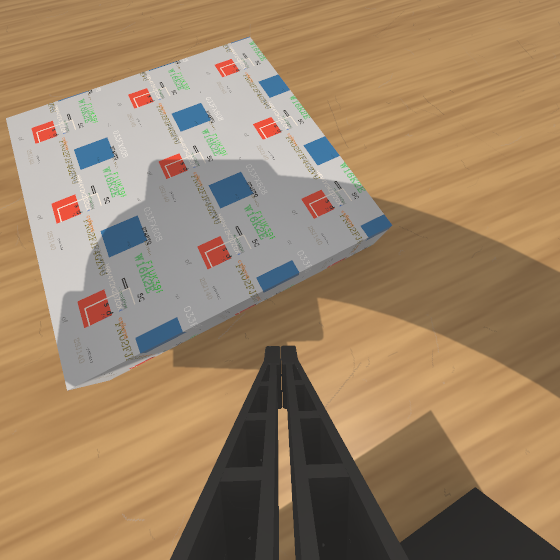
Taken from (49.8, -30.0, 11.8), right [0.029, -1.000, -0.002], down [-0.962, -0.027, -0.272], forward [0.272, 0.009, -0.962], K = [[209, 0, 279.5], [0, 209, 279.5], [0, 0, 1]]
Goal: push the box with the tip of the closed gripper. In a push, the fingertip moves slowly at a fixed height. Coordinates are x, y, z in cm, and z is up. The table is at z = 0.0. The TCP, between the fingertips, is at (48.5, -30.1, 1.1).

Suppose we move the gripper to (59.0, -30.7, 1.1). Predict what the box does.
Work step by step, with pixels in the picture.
The push goes from (281, 365) to (295, 182).
In the picture, it goes mostly up.
The center of mass is at (190, 181).
The push's line passes right of the center of mass.
Pushing up, right of the center of mass, turns it counterclockwise.
Answer: It slides, and turns counterclockwise by about 30° (seen from above).

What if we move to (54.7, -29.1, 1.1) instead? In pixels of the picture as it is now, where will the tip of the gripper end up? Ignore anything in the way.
(266, 245)

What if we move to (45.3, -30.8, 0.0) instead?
(293, 435)
